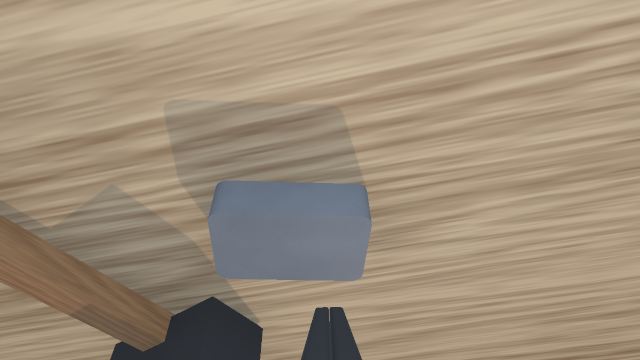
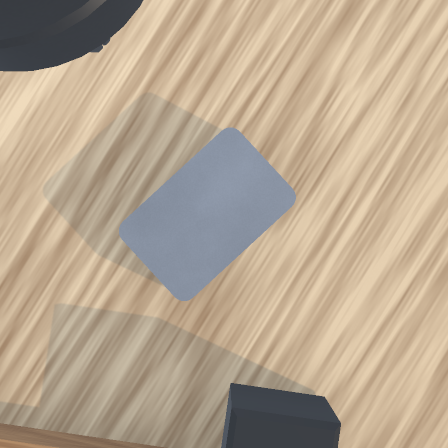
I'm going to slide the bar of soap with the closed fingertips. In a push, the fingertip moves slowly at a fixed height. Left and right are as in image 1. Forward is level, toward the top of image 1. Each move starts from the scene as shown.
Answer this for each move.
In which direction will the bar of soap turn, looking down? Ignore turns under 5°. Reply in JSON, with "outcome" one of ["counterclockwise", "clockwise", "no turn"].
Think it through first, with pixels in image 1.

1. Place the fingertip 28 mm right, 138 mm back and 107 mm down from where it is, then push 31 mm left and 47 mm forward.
Center of mass: [291, 232]
Path: [362, 288] to [315, 242]
Looking along the push, its line passes 1 mm right of the center of mass.
The fingertip meets that side 37° from head-on, so it slides along it, and the force ends up right of the center of mass.
That turns it counterclockwise.
Answer: {"outcome": "counterclockwise"}

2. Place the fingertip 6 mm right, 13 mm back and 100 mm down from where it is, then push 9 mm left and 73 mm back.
Center of mass: [291, 232]
Path: [334, 140] to [315, 245]
Looking along the push, its line passes 15 mm left of the center of mass.
Pushing on the left turns it clockwise.
Answer: {"outcome": "clockwise"}

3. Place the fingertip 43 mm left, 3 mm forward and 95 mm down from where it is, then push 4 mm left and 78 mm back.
Center of mass: [291, 232]
Path: [221, 119] to [235, 240]
Looking along the push, its line passes 30 mm right of the center of mass.
Pushing on the right turns it counterclockwise.
Answer: {"outcome": "counterclockwise"}
